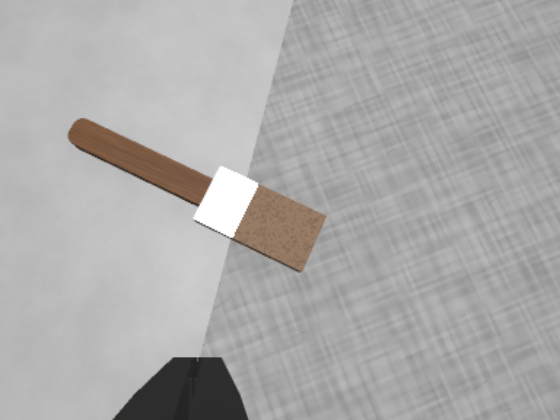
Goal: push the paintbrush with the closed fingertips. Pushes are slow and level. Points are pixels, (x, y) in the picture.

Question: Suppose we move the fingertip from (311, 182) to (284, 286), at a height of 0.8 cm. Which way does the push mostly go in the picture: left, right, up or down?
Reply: down

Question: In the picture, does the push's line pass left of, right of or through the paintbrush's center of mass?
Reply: Right of it

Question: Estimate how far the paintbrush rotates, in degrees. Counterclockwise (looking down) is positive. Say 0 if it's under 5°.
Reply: -33
